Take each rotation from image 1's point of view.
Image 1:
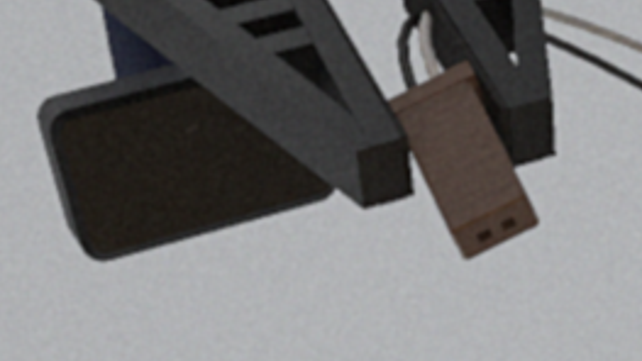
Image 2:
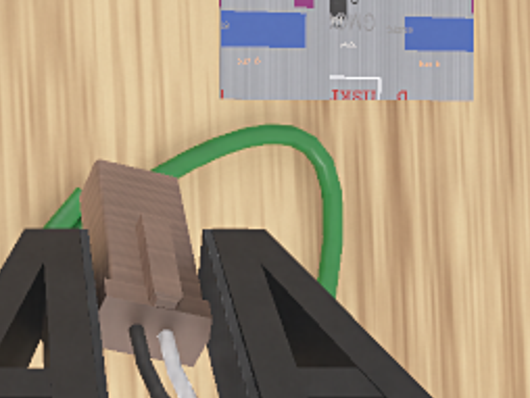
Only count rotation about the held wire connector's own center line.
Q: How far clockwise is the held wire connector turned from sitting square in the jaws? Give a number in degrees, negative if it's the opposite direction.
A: -17
